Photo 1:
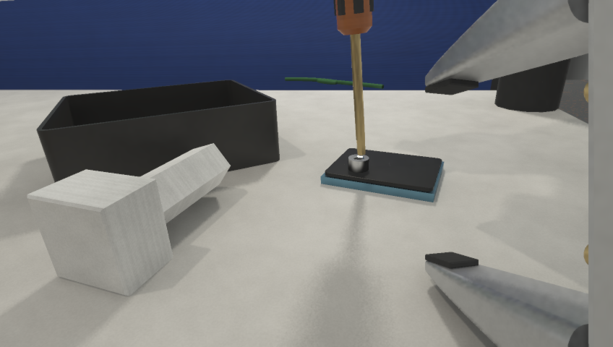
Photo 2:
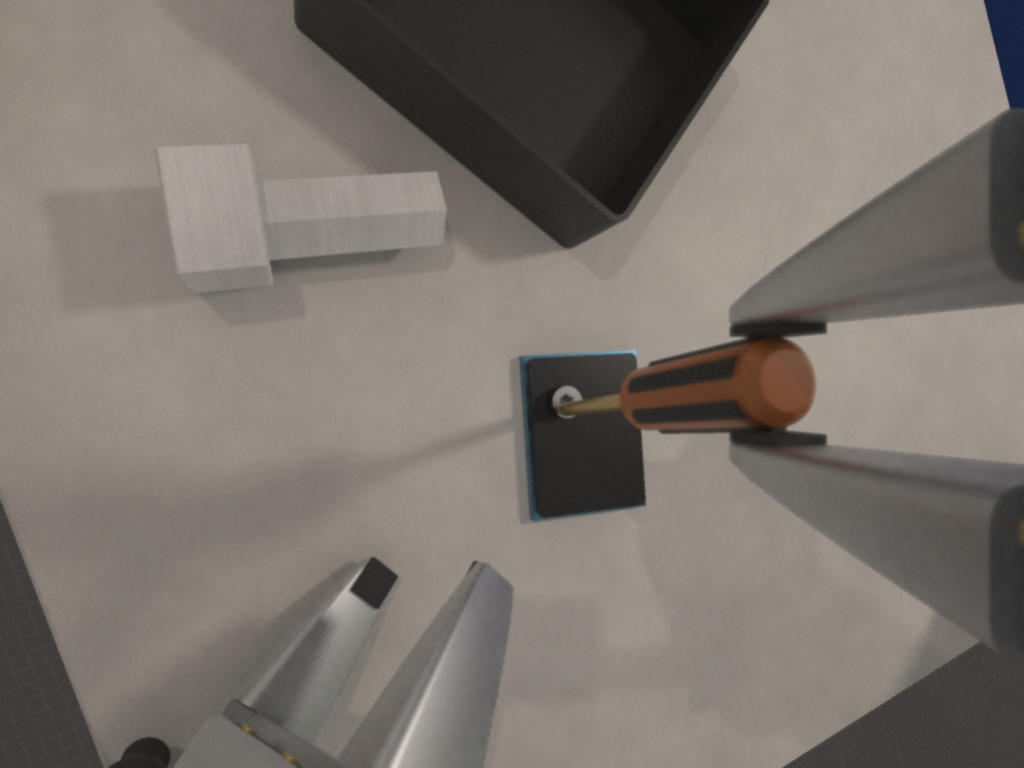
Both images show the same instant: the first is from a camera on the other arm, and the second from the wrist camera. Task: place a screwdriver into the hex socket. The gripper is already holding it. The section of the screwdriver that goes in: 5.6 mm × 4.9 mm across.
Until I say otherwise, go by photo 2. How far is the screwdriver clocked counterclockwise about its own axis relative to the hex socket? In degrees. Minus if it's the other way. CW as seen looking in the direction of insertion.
-4

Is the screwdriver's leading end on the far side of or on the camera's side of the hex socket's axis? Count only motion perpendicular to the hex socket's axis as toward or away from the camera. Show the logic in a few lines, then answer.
Photo 2: leading end at (564, 409), hex socket at (567, 402)
Photo 1: leading end at (361, 154), hex socket at (358, 157)
Let g be the gap along the axis, d the offset away from photo 2's camera, and s the offset downward in photo 2
s ≈ 3.0 mm
In photo 2 it looks -1.3 mm out along the axis: 0.4 g + 0.92 d - 0.01 s = -1.3
In photo 1 it looks 2.3 mm out along the axis: 0.93 g + 0.33 d - 0.14 s = 2.3
Solving: g = 4.0 mm, d = -3.1 mm
=> camera's side

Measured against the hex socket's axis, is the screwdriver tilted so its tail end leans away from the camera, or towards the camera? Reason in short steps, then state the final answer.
Leading end at (564, 409)
50 mm back along its center line: (615, 402)
If it were straight, that would be at (623, 411)
The difference has a component of 8.3 px towards the camera
At about 2.69 px/mm, that's 8.3 / 2.69 = 3.1 mm
Its tail end leans asin(3.1 / 50) = 4° that way, so its leading end points away from the camera
=> towards

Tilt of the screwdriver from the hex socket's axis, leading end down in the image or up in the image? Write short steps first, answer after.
Leading end at (564, 409)
50 mm back along its center line: (615, 402)
If it were straight, that would be at (623, 411)
The difference has a component of 8.6 px up in the image
At about 3.0 px/mm, that's 8.6 / 3.0 = 2.9 mm
Its tail end leans asin(2.9 / 50) = 3° that way, so its leading end points down in the image
=> down
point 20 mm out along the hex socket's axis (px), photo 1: (359, 127)
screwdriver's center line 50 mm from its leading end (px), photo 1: (357, 73)
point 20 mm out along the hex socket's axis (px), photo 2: (588, 402)
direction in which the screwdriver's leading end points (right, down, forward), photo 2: [-0.26, 0.08, 0.96]
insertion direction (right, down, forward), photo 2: [-0.32, 0.02, 0.95]
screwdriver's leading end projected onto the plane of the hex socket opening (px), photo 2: (560, 409)
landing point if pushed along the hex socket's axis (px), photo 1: (361, 160)
